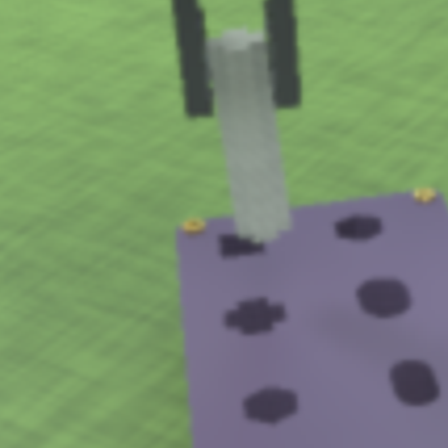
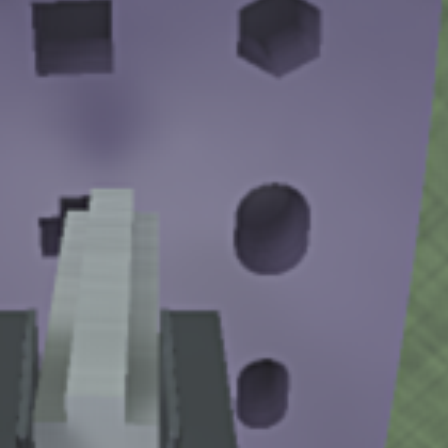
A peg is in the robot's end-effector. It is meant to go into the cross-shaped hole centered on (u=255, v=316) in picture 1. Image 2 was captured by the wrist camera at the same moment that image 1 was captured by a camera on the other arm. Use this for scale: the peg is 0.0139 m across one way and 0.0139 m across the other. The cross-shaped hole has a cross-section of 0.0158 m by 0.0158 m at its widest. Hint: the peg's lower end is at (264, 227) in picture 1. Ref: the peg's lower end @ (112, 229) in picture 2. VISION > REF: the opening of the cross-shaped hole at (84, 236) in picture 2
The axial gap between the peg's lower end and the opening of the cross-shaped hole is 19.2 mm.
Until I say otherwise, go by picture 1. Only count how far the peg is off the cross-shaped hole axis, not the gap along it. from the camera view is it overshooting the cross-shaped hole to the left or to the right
to the right

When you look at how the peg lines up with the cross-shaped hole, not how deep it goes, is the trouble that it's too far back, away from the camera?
Yes

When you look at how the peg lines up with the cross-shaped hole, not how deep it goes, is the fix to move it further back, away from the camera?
No

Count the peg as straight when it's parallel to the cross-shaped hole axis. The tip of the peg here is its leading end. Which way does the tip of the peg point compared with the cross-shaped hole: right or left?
Right

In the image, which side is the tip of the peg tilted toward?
Right
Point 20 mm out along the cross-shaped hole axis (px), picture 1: (248, 248)
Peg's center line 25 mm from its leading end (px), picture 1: (250, 141)
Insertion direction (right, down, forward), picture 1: [0.06, 0.92, 0.39]
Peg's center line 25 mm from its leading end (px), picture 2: (105, 314)
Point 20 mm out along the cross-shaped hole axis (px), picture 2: (82, 293)
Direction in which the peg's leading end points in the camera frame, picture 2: [0.05, -0.59, 0.81]
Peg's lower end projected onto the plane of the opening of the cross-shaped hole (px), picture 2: (111, 179)
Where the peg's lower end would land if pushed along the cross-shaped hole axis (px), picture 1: (270, 290)

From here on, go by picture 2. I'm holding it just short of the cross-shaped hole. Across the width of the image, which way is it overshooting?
To the right.

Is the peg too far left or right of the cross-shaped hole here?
right

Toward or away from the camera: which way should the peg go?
Away from the camera
